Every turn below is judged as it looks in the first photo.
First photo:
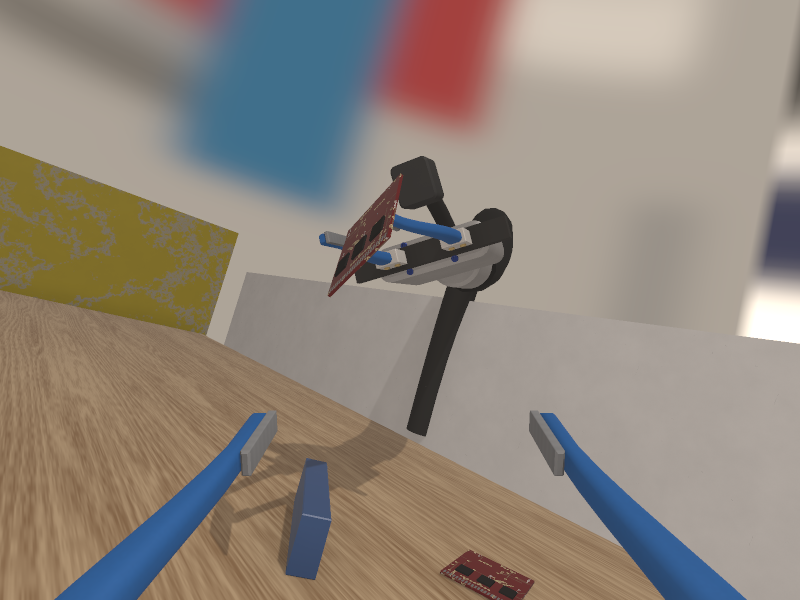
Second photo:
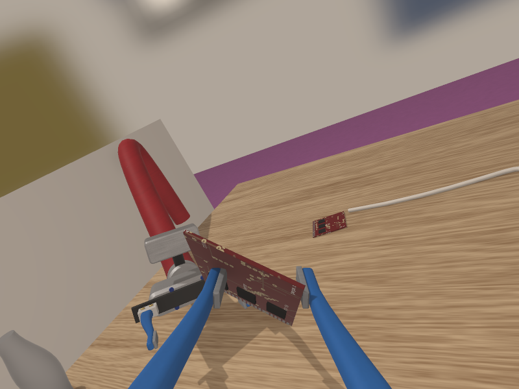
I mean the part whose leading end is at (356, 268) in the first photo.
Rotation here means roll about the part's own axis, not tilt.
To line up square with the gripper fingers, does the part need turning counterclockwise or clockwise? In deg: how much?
clockwise, 26°

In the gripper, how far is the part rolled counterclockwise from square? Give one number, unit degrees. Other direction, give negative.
26
